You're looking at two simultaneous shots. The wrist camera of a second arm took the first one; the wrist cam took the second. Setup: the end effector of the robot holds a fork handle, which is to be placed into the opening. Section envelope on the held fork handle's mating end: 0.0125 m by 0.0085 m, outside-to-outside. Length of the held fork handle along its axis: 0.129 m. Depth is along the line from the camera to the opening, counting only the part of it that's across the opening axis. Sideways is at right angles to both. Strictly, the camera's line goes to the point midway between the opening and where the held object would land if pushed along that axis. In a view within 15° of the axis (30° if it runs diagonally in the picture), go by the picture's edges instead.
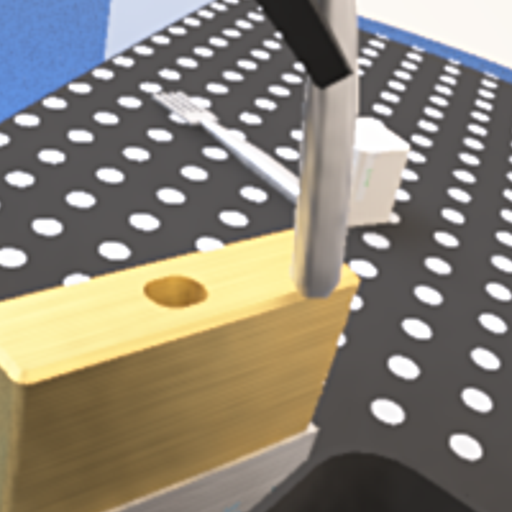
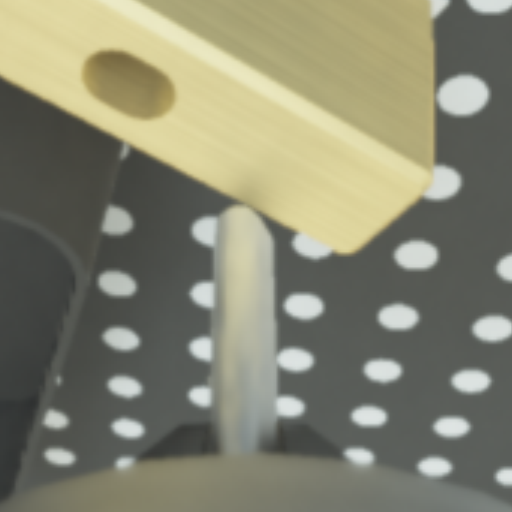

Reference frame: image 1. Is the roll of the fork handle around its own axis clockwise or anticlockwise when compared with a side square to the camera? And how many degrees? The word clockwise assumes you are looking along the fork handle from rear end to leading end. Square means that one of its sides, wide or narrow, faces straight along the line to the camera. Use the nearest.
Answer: Anticlockwise, 20 deg
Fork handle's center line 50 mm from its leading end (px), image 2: (244, 427)
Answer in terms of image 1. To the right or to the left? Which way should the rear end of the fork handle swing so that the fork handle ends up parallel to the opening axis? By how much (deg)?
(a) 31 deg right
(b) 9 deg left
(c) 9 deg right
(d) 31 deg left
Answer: c
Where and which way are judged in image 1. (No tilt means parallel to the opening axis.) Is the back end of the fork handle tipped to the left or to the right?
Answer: left
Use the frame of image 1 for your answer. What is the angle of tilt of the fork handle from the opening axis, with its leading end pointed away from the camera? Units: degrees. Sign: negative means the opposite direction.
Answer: -8
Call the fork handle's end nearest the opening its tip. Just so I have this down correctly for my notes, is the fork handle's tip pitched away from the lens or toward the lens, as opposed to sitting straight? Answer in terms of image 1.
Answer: Toward
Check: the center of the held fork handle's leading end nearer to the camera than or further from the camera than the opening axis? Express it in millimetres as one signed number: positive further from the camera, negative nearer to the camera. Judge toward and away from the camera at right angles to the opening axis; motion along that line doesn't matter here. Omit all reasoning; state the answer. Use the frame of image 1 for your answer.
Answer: 15
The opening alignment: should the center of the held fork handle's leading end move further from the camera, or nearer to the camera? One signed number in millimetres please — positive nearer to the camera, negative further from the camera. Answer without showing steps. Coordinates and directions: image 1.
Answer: 15
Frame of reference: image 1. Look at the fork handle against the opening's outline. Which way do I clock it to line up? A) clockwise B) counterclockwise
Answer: B
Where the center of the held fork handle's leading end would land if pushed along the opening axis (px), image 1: (312, 296)
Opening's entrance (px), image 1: (176, 291)
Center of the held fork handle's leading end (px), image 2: (243, 221)
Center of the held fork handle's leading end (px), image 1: (313, 294)
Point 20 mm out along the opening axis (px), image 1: (191, 215)
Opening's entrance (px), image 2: (129, 85)
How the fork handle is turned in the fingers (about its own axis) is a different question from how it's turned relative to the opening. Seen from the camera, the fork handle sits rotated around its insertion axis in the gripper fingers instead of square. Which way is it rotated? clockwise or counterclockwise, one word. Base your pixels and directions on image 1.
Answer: counterclockwise
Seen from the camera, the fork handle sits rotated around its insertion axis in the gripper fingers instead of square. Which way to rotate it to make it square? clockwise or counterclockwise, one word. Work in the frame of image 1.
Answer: clockwise
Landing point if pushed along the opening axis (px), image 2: (244, 218)
